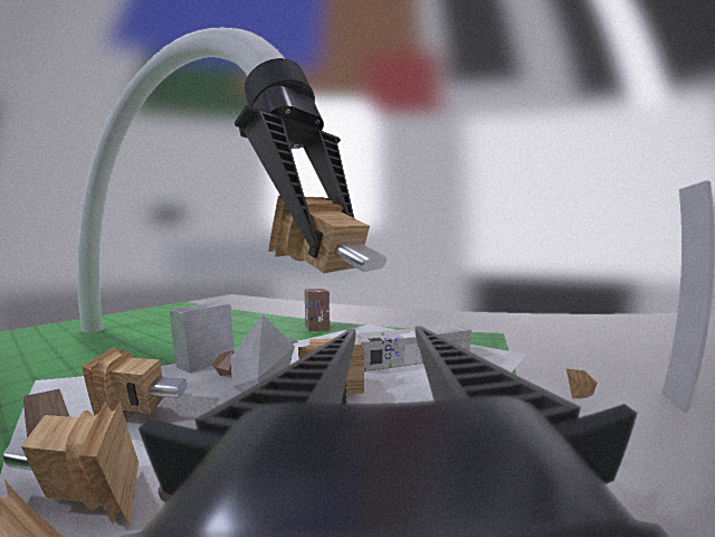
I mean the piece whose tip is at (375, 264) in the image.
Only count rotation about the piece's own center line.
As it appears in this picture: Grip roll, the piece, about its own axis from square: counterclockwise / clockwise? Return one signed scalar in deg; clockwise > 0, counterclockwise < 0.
-5

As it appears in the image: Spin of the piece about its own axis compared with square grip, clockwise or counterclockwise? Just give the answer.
counterclockwise

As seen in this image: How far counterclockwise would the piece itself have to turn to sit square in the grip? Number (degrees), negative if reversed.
-5
